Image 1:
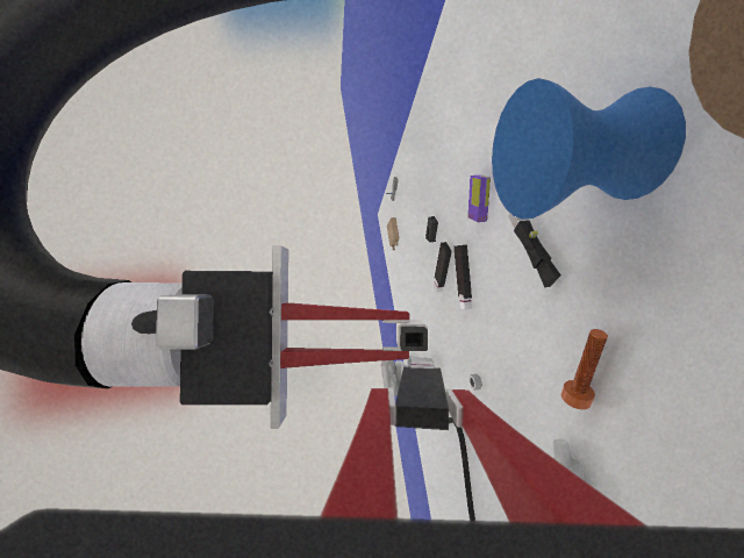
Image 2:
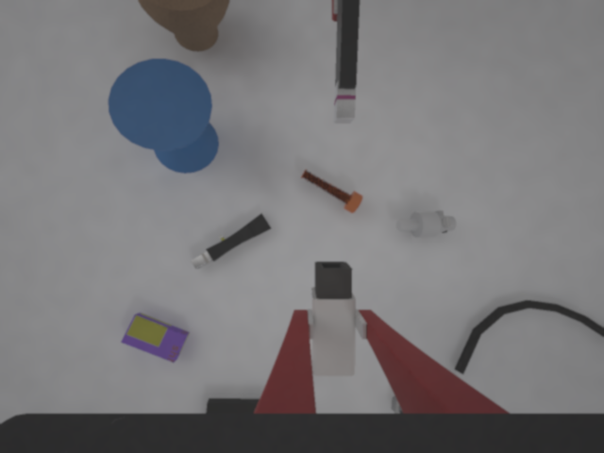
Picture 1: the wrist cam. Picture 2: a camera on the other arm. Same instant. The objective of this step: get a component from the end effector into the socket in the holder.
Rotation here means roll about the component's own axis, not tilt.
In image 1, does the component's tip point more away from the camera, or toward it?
away
